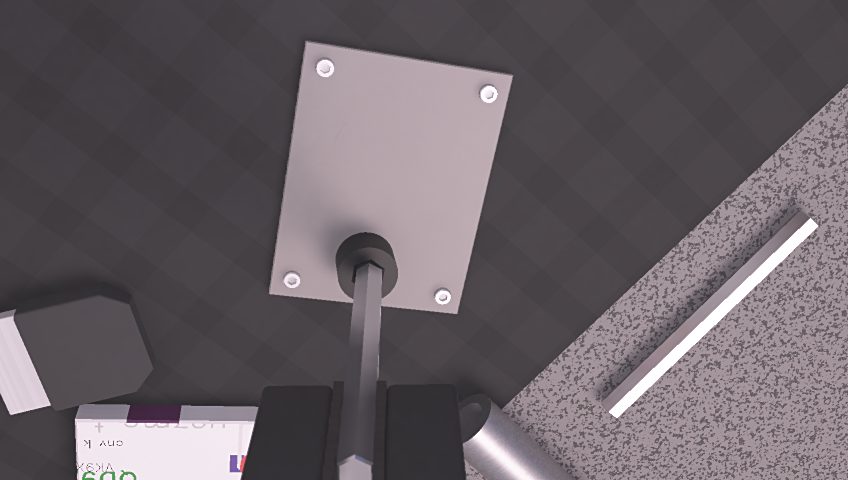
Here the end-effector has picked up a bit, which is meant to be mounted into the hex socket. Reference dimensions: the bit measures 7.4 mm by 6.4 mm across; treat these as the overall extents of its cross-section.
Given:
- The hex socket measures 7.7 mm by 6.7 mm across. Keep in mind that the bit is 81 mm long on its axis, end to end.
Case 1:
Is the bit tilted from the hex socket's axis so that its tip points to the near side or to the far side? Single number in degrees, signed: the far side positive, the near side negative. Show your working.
If it were straight, the bit would be seen about 27° from end-on
It's seen about 25° from end-on
Its tail end leans 27 - 25 = 2° to the near side, so its tip points to the far side
Final answer: 2
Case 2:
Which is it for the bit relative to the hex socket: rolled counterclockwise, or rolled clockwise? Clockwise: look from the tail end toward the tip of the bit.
Counterclockwise
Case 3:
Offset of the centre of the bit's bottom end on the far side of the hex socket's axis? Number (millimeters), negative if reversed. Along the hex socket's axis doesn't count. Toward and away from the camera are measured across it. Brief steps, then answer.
Tip at (369, 275), hex socket at (368, 275)
Gap along the axis ≈ 3.7 mm
Pushed straight in, it lands at (368, 269)
Its miss has a component of 6.0 px to the near side
Scale that way ≈ 3.47 px/mm
Offset = 6.0 / 3.47 = 1.7 mm
Final answer: -1.7
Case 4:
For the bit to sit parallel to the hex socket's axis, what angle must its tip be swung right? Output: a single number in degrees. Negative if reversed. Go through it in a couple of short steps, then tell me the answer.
Tip at (369, 275)
50 mm back along its center line: (361, 380)
If it were straight, that would be at (391, 382)
The difference has a component of 28.7 px left
At about 4.9 px/mm, that's 28.7 / 4.9 = 5.9 mm
Its tail end leans asin(5.9 / 50) = 7° that way, so its tip points right
Final answer: -7
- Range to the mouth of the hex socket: 24.1 cm
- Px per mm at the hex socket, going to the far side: 3.5
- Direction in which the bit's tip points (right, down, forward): [-0.02, -0.39, 0.92]
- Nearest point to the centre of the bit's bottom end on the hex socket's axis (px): (369, 281)
